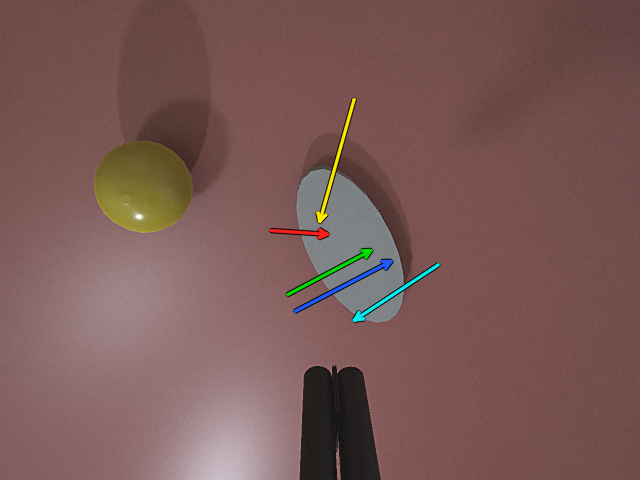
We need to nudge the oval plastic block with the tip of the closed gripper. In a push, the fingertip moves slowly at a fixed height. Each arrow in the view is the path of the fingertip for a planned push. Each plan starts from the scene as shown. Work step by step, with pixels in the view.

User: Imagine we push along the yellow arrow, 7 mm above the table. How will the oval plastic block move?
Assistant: Center of mass: [351, 247]
Path: [354, 99] to [319, 221]
Looking along the push, its line passes 28 mm right of the center of mass.
Pushing on the right turns it counterclockwise.
Answer: It slides, and turns counterclockwise by about 25° (seen from above).

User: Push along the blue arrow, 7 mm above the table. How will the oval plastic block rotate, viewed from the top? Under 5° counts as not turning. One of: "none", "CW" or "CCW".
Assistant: Center of mass: [351, 247]
Path: [295, 311] to [390, 261]
Looking along the push, its line passes 24 mm right of the center of mass.
Pushing on the right turns it counterclockwise.
Answer: CCW
